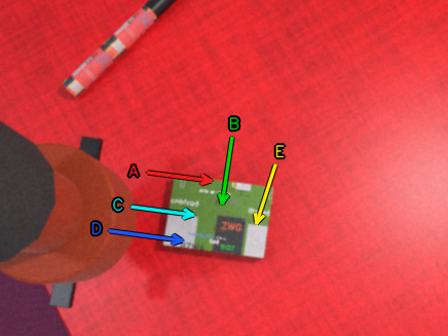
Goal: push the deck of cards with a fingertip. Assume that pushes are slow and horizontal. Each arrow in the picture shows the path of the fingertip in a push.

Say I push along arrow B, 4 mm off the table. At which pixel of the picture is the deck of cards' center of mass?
(219, 216)

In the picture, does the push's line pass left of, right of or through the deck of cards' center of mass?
Through it

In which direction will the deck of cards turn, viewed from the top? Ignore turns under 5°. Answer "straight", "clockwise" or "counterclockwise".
straight
